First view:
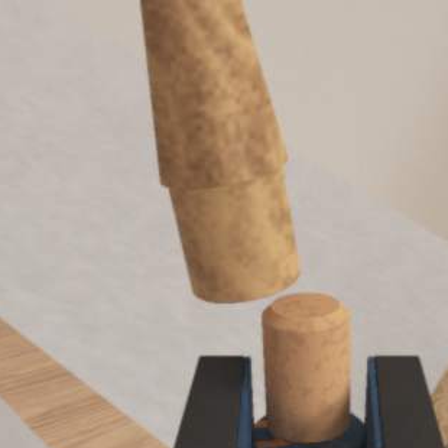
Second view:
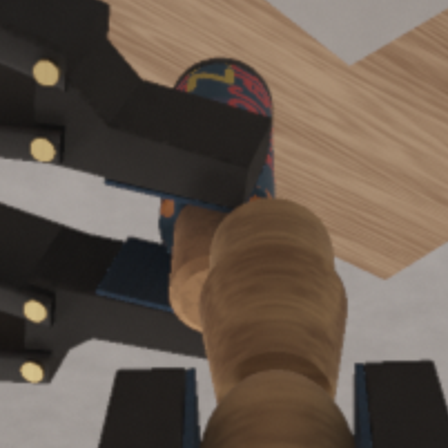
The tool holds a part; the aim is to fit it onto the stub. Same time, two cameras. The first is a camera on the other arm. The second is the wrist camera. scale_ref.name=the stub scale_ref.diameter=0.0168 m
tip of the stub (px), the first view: (305, 304)
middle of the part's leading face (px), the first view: (246, 281)
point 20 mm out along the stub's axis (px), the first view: (302, 201)
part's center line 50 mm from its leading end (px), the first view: (192, 14)
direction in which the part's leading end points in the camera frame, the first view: [0.16, 0.89, 0.43]
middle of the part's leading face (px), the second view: (271, 255)
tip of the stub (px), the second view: (215, 300)
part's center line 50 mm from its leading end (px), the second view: (275, 389)
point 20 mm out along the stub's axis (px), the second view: (213, 363)
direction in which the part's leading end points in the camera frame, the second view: [-0.01, -0.47, 0.88]
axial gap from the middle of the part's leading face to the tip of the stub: 2 mm
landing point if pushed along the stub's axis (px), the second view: (271, 250)
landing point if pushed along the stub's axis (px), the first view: (247, 289)

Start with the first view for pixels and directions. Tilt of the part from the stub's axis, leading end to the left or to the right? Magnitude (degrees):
right, 7.8°

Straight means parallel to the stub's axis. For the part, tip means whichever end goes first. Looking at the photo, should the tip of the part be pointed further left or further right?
It should be pointed further left.

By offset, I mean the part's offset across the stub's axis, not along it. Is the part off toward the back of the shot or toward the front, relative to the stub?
Toward the back

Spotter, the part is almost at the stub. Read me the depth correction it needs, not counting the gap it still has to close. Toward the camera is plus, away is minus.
+9 mm

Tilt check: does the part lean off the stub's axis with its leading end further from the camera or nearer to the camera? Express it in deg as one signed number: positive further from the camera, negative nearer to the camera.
1.1

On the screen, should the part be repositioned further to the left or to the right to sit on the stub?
It should be repositioned further to the right.
